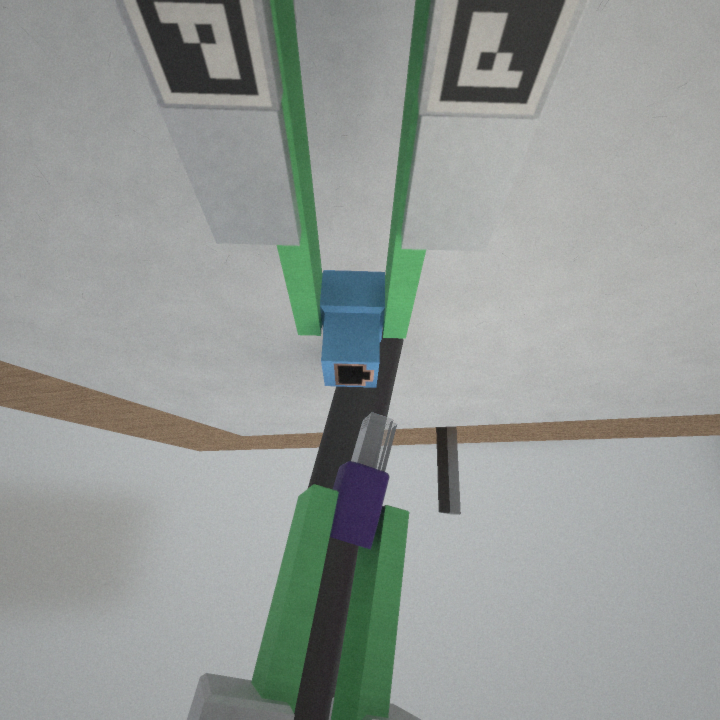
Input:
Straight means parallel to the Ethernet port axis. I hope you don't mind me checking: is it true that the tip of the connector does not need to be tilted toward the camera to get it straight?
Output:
Yes
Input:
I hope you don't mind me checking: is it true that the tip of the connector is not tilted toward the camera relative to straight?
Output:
No
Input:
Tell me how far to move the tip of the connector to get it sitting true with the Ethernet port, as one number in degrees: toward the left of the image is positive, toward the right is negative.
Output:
14.7°
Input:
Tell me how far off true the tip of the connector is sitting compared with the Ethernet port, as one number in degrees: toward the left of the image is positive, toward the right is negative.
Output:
-14.7°
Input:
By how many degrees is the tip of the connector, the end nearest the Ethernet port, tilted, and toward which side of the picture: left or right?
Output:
14.7° to the right
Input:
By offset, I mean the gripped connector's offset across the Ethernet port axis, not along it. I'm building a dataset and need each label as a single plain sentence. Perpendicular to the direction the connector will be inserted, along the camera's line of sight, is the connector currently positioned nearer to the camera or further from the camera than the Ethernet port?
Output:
It is positioned further from the camera.
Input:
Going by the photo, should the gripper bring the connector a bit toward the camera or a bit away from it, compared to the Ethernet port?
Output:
A bit toward the camera, 8.7 mm.
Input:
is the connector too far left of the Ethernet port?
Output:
no
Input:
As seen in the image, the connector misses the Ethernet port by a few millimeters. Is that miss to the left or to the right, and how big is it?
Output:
To the right, 8.3 mm
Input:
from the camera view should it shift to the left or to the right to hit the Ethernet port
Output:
to the left
